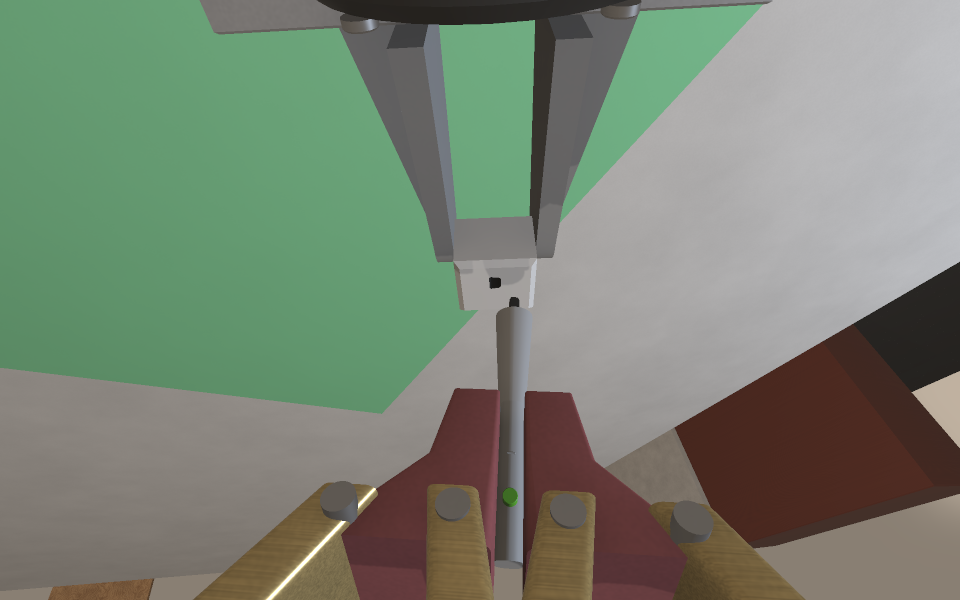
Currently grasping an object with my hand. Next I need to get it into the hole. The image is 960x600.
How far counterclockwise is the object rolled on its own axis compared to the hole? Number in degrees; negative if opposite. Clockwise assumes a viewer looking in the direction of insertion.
+0.1
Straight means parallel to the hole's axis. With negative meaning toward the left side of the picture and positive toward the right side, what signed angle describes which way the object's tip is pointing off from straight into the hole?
+4.4°
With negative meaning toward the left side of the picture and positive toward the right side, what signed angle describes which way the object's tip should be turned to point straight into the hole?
-4.4°
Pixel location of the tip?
(514, 300)
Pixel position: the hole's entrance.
(495, 282)
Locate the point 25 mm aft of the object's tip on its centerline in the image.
(512, 397)
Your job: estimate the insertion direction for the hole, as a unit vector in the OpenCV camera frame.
[-0.01, -0.79, 0.61]
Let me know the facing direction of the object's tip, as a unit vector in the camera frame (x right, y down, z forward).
[0.07, -0.78, 0.62]
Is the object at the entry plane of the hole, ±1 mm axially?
no
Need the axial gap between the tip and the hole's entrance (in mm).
5.5 mm
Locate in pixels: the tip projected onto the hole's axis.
(495, 300)
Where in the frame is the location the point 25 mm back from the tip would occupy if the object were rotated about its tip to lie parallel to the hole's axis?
(521, 398)
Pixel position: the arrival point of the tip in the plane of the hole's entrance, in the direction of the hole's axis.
(513, 282)
